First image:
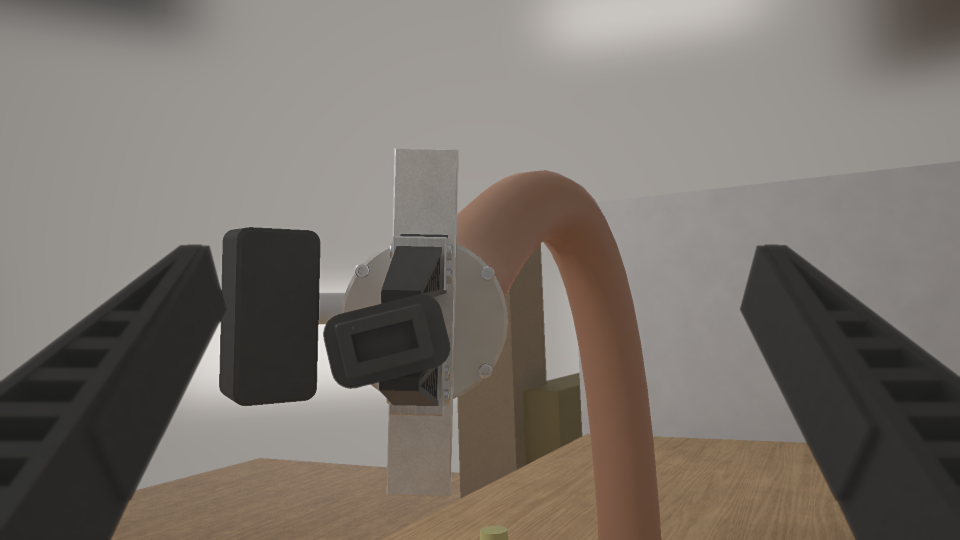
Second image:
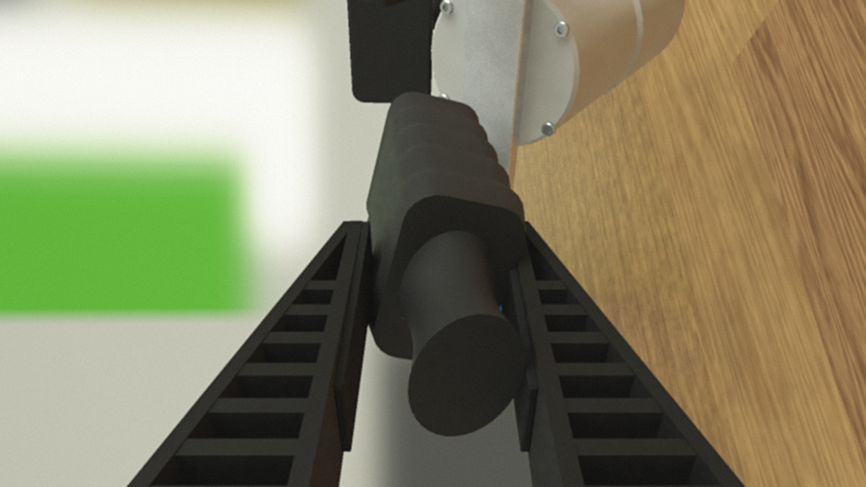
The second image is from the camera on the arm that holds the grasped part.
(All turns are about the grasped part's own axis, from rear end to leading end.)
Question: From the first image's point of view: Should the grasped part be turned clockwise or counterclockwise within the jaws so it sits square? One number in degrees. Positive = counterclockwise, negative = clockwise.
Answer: -15
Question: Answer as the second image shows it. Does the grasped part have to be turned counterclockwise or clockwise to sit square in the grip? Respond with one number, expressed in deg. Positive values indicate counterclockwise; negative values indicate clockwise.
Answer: +15
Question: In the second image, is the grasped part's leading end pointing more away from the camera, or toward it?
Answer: away
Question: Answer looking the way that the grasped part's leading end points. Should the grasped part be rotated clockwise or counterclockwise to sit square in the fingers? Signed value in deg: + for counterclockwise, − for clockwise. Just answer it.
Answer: +15
